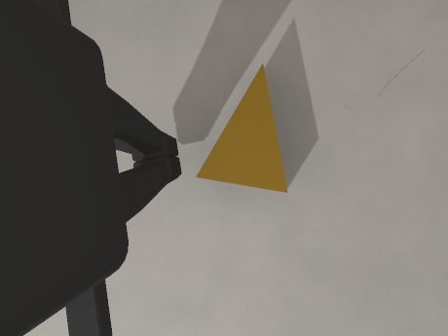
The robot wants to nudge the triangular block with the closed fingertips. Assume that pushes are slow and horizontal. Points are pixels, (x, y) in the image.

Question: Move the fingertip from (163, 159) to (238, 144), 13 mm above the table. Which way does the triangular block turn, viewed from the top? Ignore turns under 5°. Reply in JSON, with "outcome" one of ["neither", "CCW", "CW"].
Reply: {"outcome": "CCW"}
